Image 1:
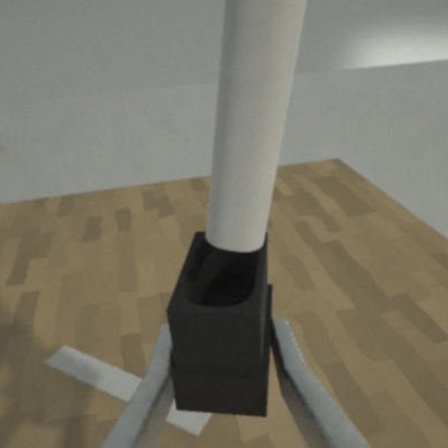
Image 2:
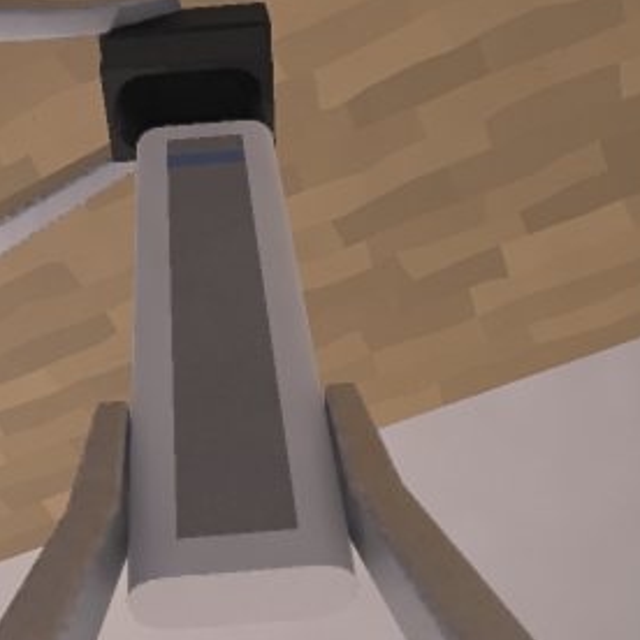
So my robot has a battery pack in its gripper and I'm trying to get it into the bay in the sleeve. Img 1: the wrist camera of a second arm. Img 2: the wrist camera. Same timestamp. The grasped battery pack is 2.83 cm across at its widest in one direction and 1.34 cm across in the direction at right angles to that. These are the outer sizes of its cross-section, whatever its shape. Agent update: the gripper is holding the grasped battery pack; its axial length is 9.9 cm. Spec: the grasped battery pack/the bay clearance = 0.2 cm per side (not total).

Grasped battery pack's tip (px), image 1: [238, 220]
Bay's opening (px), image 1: [222, 265]
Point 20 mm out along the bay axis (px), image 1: [217, 194]
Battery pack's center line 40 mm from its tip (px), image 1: [262, 35]
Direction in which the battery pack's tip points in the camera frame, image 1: [-0.09, 0.81, 0.59]
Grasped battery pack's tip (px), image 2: [205, 151]
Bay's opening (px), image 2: [190, 111]
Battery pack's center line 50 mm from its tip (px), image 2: [219, 320]
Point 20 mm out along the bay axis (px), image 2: [192, 149]
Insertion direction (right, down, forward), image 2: [-0.05, -0.57, 0.82]
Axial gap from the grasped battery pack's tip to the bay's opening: 11.9 mm
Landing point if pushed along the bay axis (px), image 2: [203, 128]
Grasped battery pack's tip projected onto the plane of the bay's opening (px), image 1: [240, 260]

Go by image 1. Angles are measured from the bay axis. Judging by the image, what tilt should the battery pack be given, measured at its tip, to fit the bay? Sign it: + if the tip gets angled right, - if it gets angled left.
9°

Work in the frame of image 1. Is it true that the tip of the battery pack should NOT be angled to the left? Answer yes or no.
yes

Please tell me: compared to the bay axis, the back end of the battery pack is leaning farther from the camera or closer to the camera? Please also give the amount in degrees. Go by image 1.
Closer, 1°

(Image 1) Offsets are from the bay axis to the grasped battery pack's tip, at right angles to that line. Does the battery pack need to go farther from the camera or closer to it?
Closer to the camera, by 1.9 mm.

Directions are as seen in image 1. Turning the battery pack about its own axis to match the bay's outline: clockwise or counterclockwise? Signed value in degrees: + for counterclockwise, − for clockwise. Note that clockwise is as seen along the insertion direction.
0
